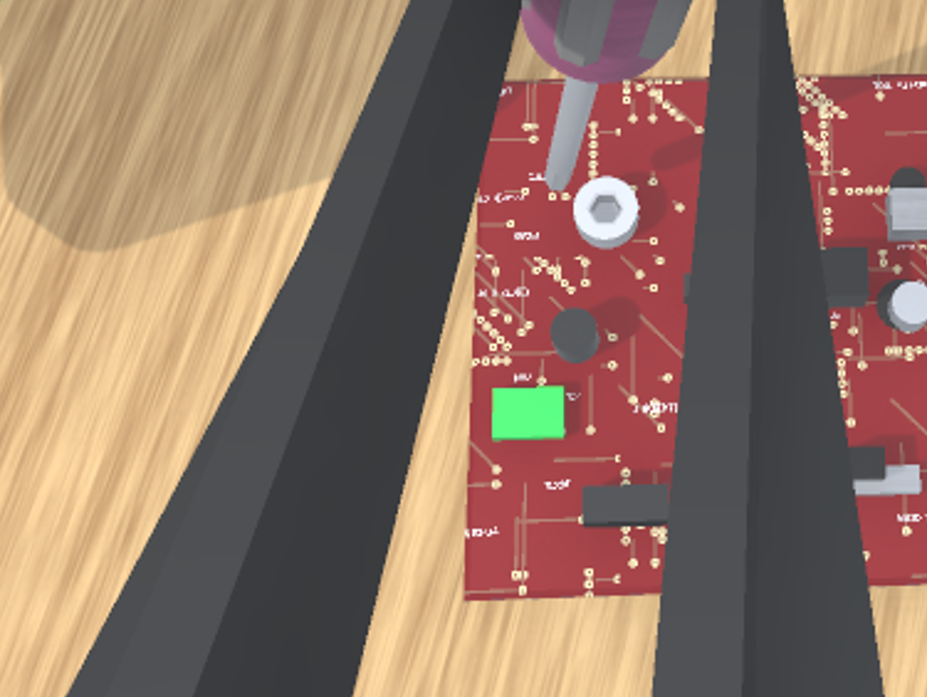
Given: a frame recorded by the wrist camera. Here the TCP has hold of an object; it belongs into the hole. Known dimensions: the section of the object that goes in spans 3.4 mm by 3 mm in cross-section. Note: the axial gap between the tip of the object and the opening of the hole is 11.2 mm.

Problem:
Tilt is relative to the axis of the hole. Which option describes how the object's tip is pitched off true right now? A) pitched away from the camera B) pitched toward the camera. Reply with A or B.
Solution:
A
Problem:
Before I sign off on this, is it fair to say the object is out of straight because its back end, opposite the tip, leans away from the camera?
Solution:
No
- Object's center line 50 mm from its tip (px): (583, 74)
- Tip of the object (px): (557, 178)
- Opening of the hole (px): (605, 207)
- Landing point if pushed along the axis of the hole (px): (562, 201)
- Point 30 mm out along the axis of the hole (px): (595, 142)
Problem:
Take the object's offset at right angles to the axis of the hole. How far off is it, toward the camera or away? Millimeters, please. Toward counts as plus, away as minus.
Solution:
-2.1 mm
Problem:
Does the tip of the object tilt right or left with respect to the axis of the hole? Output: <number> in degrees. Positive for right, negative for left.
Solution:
-6
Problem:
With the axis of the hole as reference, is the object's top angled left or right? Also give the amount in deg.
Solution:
Right, 6°
